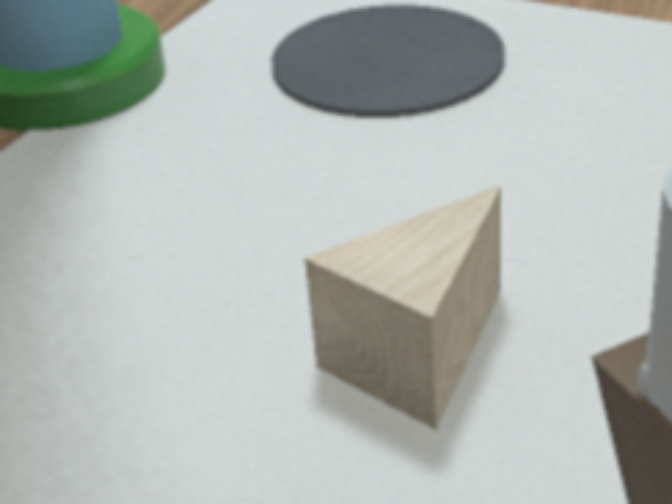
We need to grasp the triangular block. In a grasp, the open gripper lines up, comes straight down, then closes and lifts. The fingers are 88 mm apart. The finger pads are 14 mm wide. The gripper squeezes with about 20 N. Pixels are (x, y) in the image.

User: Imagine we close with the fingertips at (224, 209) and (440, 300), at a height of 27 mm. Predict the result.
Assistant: A finger hits the triangular block on the way in.
